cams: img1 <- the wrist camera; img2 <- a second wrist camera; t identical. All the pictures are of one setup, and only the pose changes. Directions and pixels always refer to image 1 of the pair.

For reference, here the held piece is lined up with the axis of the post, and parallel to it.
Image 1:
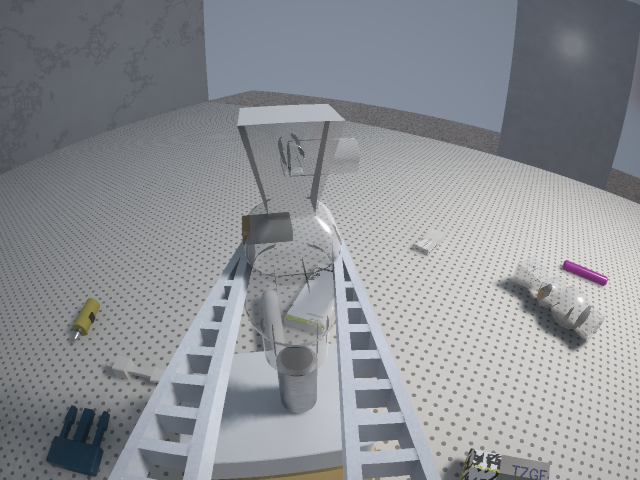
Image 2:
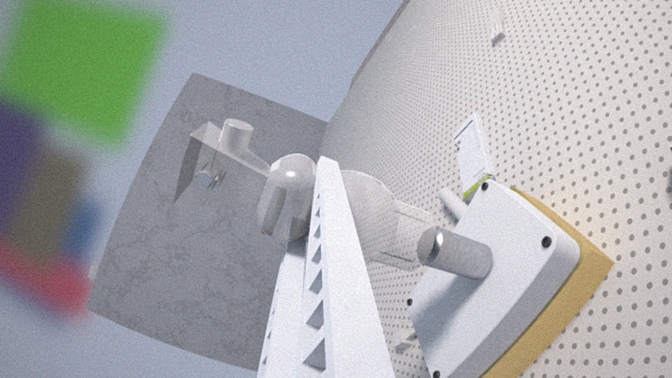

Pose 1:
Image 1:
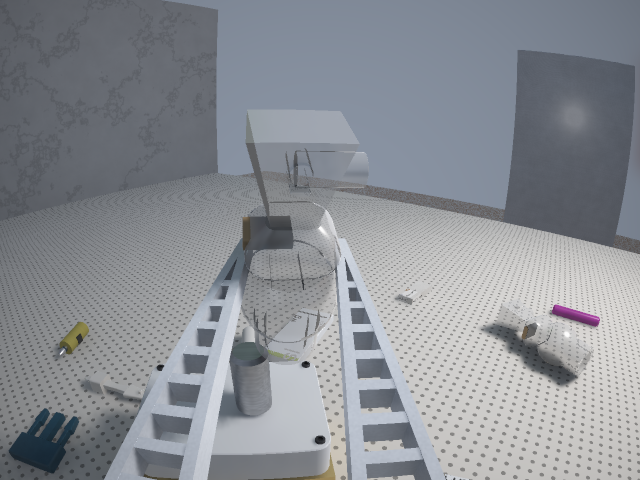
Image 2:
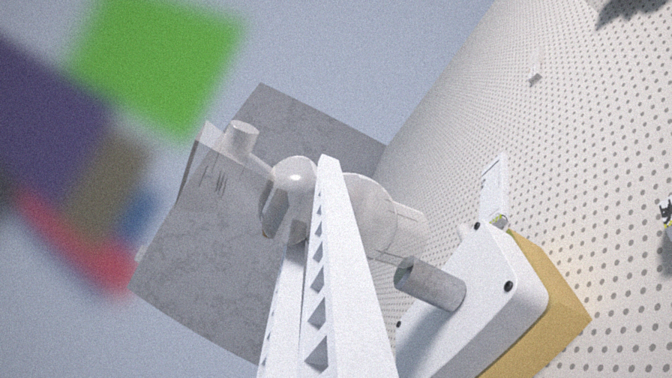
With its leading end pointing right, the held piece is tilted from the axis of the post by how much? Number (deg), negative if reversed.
-1
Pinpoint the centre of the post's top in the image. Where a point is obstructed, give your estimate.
(248, 350)
